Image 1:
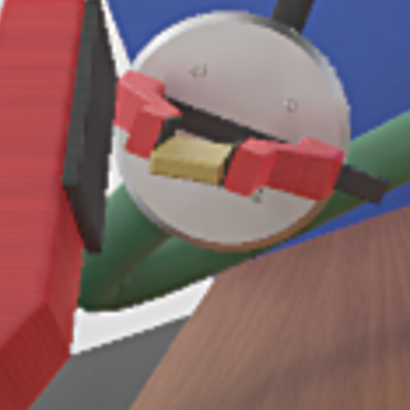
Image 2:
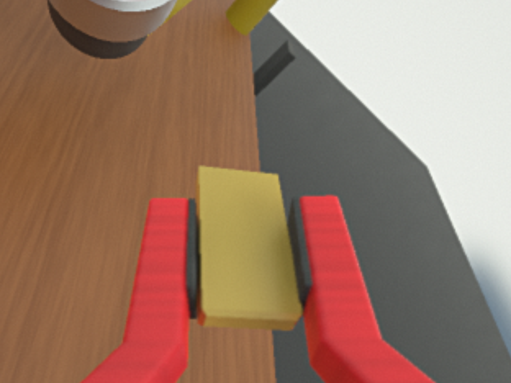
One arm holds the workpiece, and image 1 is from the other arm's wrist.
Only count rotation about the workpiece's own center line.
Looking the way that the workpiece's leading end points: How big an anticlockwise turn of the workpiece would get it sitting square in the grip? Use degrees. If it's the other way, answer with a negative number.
11
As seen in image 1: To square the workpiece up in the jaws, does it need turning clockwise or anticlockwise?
Clockwise
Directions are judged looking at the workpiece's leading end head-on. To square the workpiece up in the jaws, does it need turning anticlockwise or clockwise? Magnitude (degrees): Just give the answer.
Clockwise, 11°
